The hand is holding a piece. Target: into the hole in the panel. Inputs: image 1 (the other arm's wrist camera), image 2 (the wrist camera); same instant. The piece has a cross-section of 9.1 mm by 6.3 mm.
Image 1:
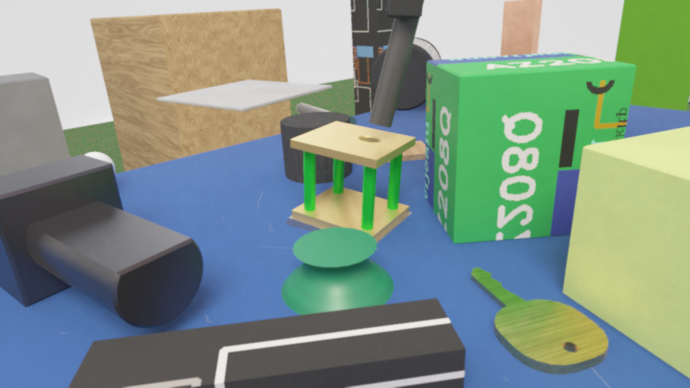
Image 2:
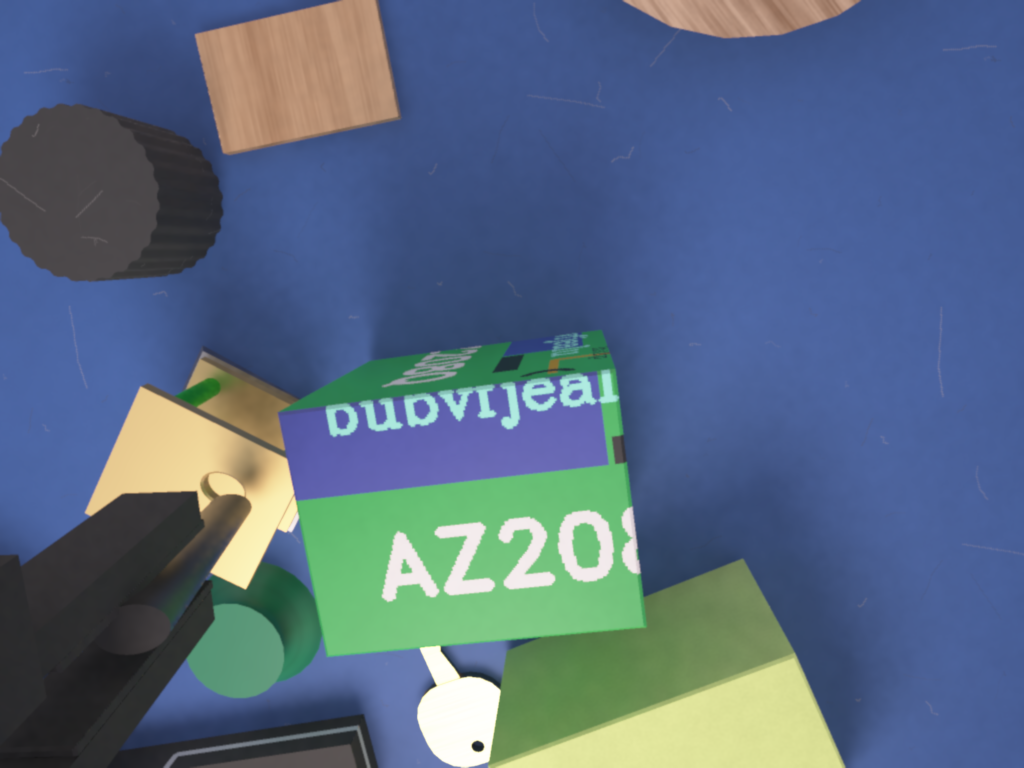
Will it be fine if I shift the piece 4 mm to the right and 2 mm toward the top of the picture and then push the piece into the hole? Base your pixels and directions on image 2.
Not yet. That move goes the wrong way. Tilt the piece's tail end 11° to the left and 9° toward the bottom of the picture, pivoting on its tip. Turn it 30° clockwise, as seen from its tail end. Shift the piece 4 mm to the left and 2 mm toward the top of the picture. Then slide it straight in.
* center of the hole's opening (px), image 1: (369, 138)
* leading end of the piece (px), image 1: (379, 124)
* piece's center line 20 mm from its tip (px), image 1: (392, 74)
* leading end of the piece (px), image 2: (229, 508)
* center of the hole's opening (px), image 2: (223, 489)
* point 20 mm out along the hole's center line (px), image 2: (185, 526)
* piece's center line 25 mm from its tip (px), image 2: (205, 538)
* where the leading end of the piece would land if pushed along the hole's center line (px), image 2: (240, 497)
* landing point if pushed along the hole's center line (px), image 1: (379, 140)
